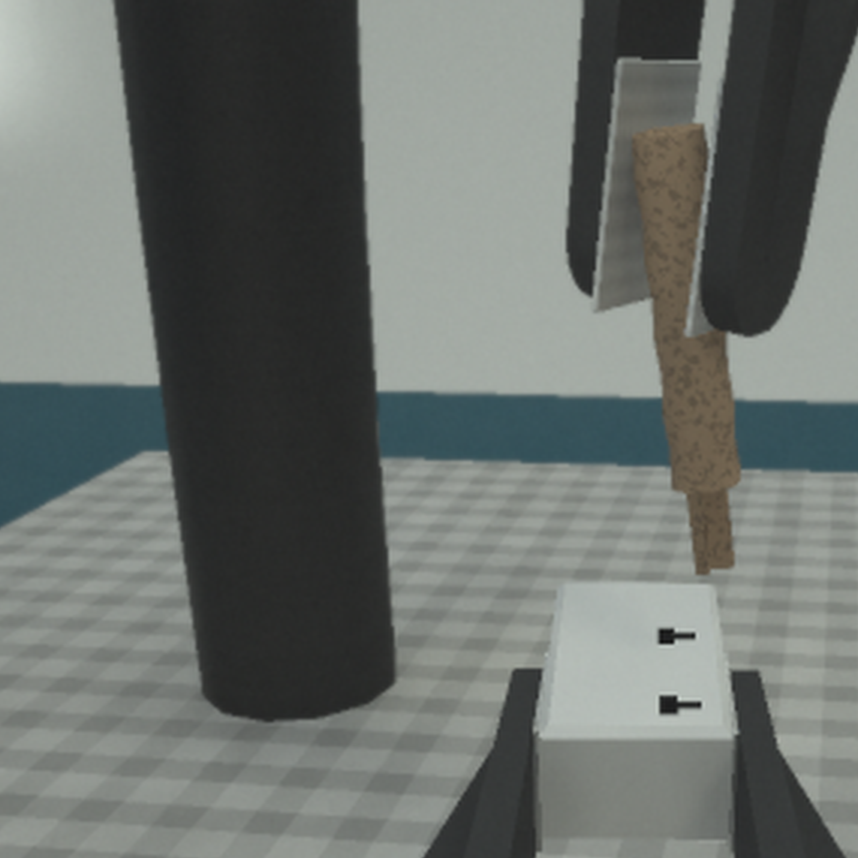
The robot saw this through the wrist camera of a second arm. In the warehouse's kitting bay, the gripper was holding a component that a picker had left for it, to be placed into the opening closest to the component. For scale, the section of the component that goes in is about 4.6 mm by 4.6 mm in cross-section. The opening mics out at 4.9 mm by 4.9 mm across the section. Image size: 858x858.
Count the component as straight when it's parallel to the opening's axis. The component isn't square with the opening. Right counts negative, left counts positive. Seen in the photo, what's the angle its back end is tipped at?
8°
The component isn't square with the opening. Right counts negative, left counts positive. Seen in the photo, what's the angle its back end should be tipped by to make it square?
-8°
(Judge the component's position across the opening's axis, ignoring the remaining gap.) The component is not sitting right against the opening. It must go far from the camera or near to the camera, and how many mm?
Near to the camera, by 3.4 mm.
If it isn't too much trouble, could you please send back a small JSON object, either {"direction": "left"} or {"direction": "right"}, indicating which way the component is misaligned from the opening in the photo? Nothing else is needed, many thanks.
{"direction": "right"}
